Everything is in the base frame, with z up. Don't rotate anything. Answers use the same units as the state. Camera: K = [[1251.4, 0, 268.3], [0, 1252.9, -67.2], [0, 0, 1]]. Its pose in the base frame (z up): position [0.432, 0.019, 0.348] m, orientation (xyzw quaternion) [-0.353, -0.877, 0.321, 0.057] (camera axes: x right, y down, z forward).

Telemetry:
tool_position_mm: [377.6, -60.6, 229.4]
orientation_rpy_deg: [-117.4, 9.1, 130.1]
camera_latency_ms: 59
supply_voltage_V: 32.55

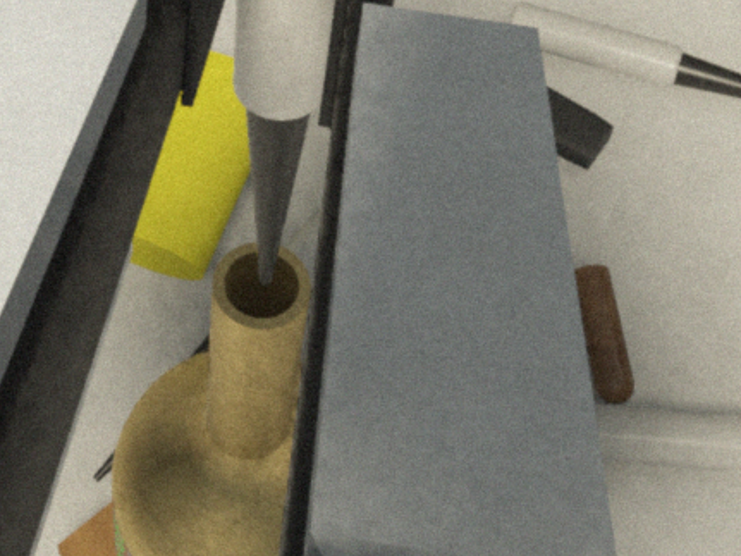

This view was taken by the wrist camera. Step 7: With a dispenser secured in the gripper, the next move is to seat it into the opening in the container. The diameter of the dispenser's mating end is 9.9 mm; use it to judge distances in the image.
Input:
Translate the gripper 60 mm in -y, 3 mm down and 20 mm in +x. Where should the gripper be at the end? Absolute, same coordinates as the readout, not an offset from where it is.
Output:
[397.6, -120.6, 226.4]
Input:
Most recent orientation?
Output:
[-117.4, 9.1, 130.1]
